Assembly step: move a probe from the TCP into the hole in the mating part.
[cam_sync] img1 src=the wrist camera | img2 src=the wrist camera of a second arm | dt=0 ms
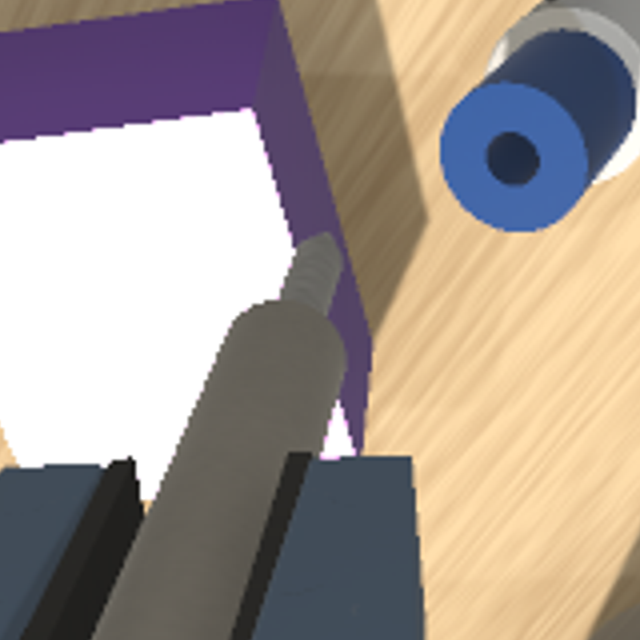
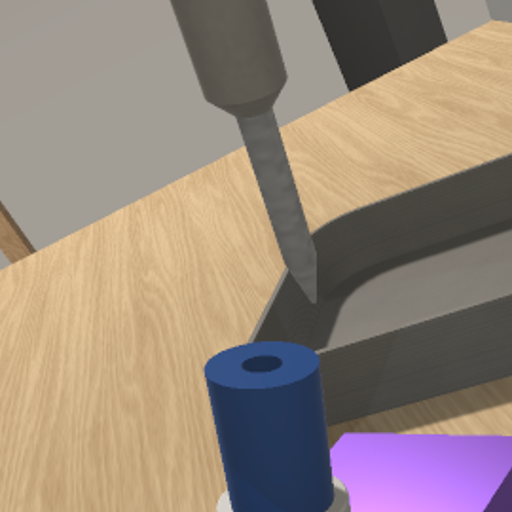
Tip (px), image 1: (327, 235)
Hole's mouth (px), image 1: (512, 159)
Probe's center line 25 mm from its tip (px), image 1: (276, 380)
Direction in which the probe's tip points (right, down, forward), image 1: [-0.01, -0.48, 0.88]
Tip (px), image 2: (314, 302)
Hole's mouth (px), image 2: (262, 364)
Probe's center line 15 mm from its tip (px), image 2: (269, 161)
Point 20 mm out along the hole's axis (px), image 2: (224, 122)
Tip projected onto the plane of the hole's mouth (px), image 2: (314, 304)
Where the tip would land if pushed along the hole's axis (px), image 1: (328, 234)
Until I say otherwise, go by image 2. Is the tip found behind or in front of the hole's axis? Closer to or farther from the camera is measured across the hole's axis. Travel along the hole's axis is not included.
Behind
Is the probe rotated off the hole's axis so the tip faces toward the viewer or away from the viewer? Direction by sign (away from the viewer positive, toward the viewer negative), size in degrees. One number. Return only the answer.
10.5
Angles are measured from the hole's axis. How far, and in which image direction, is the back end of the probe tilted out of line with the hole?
10.5° to the left
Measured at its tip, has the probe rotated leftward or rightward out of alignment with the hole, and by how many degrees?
Rightward, 10.5°
